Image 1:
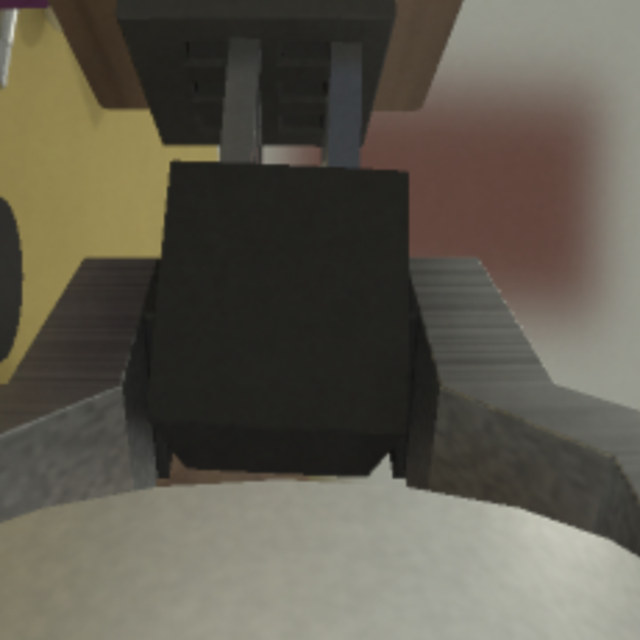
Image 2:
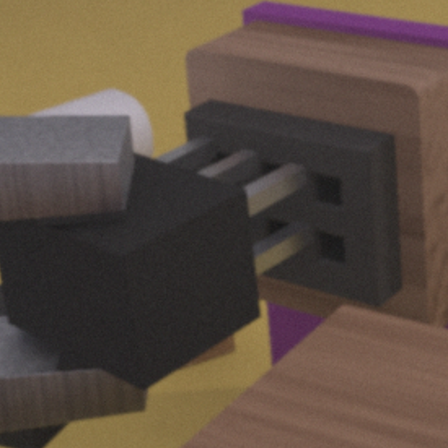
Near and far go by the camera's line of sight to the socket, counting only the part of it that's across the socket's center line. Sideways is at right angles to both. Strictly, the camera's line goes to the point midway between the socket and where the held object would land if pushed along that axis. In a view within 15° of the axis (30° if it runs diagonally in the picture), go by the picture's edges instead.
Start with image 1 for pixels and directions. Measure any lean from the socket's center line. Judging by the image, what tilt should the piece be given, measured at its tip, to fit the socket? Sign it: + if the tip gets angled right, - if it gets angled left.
-2.3°
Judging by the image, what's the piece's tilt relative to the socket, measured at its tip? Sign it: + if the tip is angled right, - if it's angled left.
2.3°
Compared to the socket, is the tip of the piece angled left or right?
Right.
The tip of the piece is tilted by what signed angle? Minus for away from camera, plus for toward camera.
-7.5°
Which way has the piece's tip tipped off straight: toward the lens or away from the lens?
Away from the lens, by 7.5°.
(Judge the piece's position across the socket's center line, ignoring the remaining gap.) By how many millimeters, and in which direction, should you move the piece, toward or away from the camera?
3.2 mm away from the camera
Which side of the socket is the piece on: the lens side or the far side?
the lens side
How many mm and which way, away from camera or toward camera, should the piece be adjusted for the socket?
3.2 mm away from the camera.
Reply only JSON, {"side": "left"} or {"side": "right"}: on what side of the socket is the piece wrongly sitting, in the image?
{"side": "right"}
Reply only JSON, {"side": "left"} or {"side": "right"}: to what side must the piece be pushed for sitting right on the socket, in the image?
{"side": "left"}
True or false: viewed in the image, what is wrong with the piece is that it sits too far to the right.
True
